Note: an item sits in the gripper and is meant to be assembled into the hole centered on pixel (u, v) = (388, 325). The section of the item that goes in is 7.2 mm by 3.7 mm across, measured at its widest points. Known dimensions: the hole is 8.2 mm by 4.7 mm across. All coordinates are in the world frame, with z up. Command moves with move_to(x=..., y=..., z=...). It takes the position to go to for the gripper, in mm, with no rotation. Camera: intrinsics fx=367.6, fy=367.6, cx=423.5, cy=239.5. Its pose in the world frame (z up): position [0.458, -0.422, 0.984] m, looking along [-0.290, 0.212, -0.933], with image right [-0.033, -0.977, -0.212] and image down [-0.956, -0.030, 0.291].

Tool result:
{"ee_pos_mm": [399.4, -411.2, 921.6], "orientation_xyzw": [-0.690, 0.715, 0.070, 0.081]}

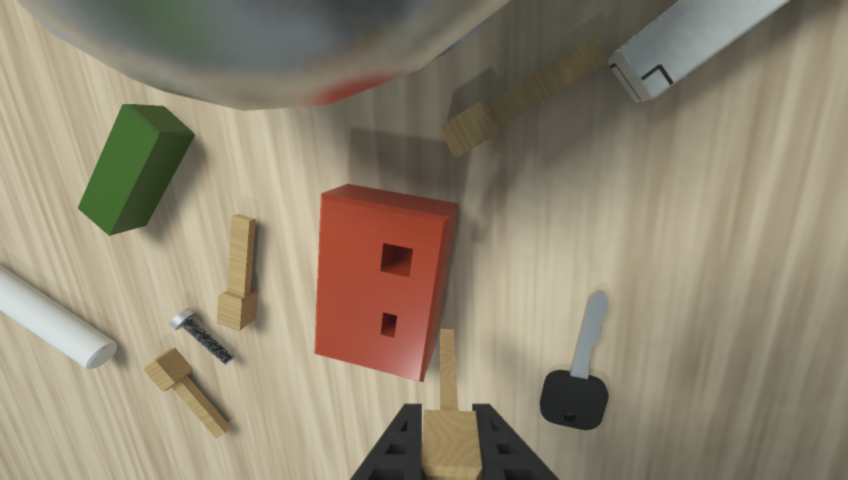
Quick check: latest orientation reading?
[-0.690, 0.715, 0.070, 0.081]

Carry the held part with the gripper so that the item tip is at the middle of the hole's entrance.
move_to(x=398.7, y=-391.9, z=915.1)

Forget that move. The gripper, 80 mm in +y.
move_to(x=399.4, y=-331.2, z=921.6)
